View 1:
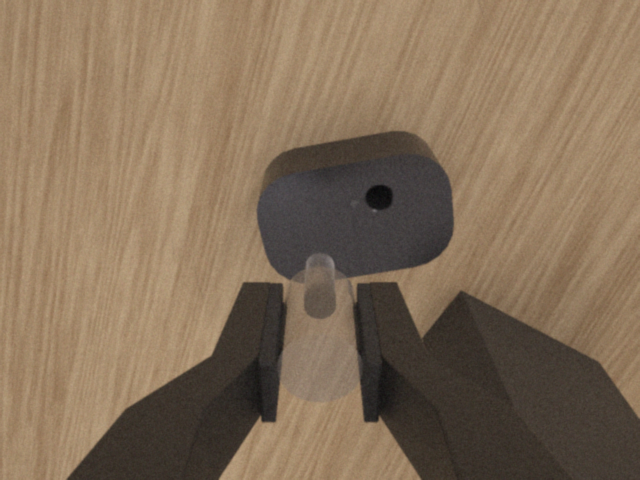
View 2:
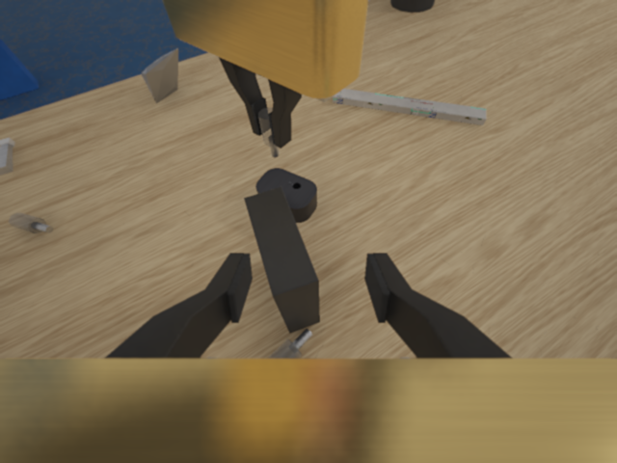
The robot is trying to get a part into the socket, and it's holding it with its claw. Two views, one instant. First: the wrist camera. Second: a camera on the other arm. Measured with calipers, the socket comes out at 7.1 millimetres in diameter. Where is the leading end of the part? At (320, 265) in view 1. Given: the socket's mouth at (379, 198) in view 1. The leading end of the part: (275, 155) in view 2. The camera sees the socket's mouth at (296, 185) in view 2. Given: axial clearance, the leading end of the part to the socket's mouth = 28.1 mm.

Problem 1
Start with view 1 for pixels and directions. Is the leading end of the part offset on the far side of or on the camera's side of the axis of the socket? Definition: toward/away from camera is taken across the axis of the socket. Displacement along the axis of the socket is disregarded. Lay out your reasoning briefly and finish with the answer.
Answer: View 1: tip at (320, 265), socket at (379, 198)
View 2: tip at (275, 155), socket at (296, 185)
Let g be the gap along the axis, d the offset away from view 1's camera, and s the offset to the right in view 1
s ≈ -16.4 mm
In view 1 it looks 10.3 mm out along the axis: 0.41 g + 0.91 d + 0.13 s = 10.3
In view 2 it looks 25.3 mm out along the axis: 0.66 g - 0.6 d - 0.45 s = 25.3
Solving: g = 28.1 mm, d = 1.0 mm
So: far side

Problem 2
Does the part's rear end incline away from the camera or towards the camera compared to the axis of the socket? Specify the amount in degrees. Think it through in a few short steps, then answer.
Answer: If it were straight, the part would be seen about 30° from end-on
It's seen about 28° from end-on
Its rear end leans 30 - 28 = 2° towards the camera, so its tip points away from the camera
So: towards, 2°

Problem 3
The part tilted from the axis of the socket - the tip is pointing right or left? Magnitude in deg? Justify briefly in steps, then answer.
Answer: Tip at (320, 265)
30 mm back along its center line: (320, 348)
If it were straight, that would be at (322, 353)
The difference has a component of 1.9 px left
At about 5.88 px/mm, that's 1.9 / 5.88 = 0.3 mm
Its rear end leans asin(0.3 / 30) = 1° that way, so its tip points right
So: right, 1°
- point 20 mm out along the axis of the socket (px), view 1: (389, 232)
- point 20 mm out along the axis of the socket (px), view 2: (294, 168)
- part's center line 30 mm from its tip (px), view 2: (269, 120)
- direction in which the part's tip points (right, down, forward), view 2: [0.03, 0.56, 0.83]
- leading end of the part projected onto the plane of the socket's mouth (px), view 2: (280, 179)
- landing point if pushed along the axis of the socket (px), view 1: (318, 212)

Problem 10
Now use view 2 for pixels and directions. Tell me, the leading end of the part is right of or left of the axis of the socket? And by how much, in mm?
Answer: left, 13.3 mm

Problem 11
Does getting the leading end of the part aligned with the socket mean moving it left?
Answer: no

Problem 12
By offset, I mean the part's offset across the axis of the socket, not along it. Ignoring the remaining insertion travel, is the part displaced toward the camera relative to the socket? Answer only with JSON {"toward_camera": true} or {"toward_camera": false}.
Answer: {"toward_camera": false}

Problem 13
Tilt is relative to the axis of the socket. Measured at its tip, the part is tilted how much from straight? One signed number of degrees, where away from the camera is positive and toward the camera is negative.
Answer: -2°
